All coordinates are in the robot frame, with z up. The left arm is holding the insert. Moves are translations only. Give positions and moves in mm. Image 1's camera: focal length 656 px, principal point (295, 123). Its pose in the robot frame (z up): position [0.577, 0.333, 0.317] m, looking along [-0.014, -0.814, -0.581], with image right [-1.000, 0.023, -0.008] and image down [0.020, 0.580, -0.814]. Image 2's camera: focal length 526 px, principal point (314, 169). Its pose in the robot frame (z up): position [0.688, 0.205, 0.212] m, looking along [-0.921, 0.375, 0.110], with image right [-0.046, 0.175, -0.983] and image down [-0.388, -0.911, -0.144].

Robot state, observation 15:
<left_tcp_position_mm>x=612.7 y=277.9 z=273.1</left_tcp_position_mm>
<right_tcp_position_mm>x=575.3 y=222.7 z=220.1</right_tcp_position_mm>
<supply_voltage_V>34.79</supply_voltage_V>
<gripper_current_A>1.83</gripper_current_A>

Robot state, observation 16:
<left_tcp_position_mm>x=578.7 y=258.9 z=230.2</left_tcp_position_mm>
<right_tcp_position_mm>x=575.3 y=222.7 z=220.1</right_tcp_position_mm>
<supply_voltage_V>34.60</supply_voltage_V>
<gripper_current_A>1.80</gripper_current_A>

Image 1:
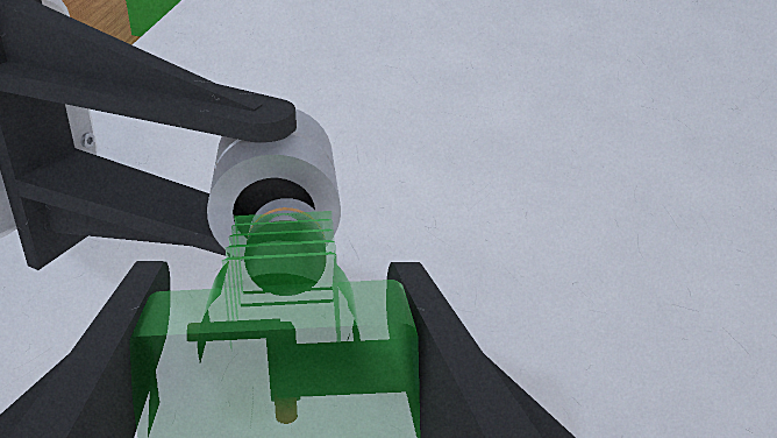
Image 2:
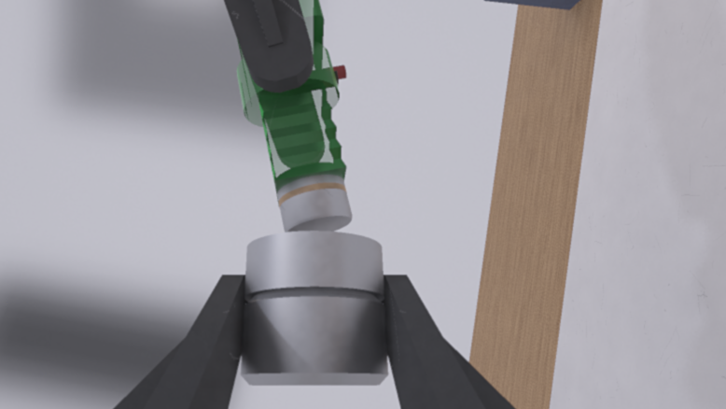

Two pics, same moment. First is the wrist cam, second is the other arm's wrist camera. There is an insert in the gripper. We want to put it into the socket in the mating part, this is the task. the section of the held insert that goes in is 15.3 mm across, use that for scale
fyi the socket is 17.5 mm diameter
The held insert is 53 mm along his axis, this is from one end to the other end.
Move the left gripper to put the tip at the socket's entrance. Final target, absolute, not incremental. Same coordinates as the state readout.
x=581.3 y=253.2 z=230.1
